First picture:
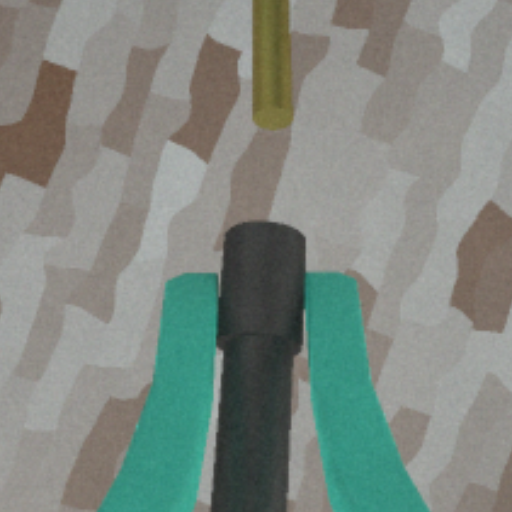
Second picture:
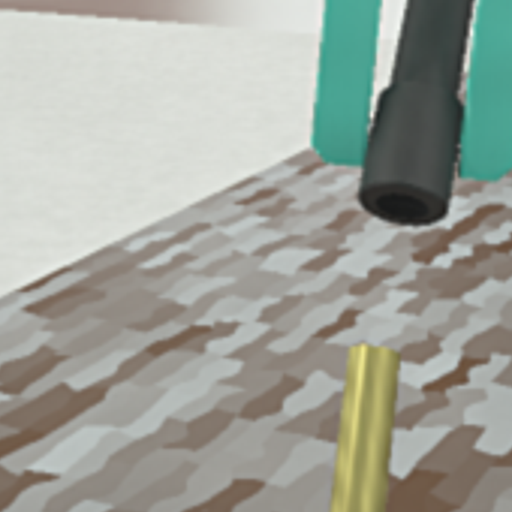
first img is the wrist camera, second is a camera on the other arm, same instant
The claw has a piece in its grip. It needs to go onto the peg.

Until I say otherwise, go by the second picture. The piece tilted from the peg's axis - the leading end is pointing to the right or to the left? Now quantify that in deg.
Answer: Left, 4 degrees
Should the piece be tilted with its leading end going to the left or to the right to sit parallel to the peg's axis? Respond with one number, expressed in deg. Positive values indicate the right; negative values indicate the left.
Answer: 4
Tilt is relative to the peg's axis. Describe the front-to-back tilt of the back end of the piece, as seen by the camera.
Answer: Leaning away from the camera
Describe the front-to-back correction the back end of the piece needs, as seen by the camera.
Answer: Leaning toward the camera
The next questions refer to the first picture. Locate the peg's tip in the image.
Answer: (273, 118)
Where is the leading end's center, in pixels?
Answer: (265, 236)
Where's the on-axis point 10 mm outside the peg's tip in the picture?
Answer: (274, 185)
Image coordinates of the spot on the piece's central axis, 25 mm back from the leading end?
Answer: (251, 463)
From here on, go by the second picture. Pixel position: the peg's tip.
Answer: (374, 352)
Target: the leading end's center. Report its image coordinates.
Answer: (402, 206)
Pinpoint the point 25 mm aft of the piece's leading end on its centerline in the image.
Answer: (436, 20)
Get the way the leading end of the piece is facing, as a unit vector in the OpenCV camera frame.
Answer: [-0.19, 0.86, -0.47]
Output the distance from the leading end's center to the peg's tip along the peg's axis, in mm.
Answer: 17 mm
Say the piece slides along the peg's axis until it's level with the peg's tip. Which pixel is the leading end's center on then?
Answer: (386, 354)
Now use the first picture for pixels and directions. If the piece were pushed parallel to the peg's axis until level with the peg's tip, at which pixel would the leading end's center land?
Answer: (264, 120)
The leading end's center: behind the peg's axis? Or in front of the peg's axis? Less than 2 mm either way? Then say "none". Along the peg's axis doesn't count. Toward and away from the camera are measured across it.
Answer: none
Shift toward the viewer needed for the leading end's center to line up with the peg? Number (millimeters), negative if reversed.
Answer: 0
